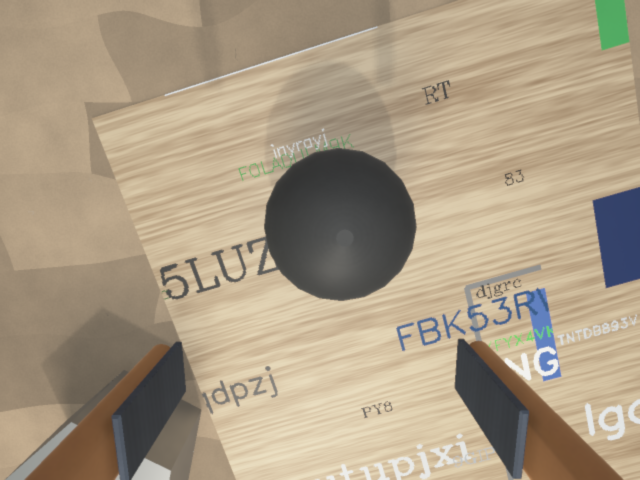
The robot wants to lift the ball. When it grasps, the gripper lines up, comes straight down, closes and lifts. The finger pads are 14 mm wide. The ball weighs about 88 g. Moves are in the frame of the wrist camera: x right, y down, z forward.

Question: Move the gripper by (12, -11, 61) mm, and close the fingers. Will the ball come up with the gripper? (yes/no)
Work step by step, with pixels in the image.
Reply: Open fingertips: (267, 290) and (426, 288)
Their height above the table: 39 mm
Way in: clear.
The fingers overlap it by 19 mm from their tips.
They meet a corner or a slope.
That's too steep for friction to hold.
Answer: no

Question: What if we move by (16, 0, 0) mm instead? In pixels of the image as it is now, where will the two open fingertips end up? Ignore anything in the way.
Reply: (248, 366) and (518, 363)

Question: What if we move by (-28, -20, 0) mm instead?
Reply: (74, 287) and (345, 285)

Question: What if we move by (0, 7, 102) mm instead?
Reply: (257, 310) and (382, 309)

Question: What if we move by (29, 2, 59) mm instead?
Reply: (306, 319) and (468, 317)

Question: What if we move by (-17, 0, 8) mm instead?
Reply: (135, 355) and (383, 352)

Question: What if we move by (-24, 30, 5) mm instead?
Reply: (103, 470) and (359, 467)

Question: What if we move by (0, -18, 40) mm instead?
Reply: (226, 278) and (413, 276)
